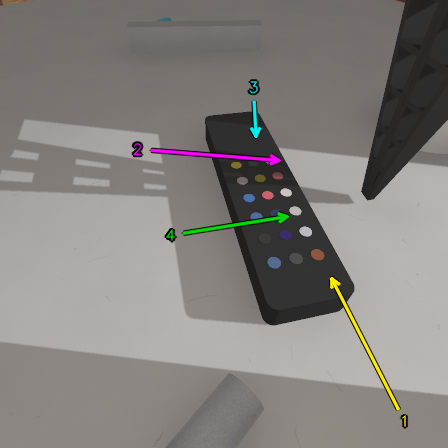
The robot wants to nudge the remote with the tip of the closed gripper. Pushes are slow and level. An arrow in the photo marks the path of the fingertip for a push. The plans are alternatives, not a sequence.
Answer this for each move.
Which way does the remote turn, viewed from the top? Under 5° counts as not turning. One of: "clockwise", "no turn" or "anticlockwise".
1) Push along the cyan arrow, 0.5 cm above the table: no turn
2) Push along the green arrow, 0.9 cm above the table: anticlockwise
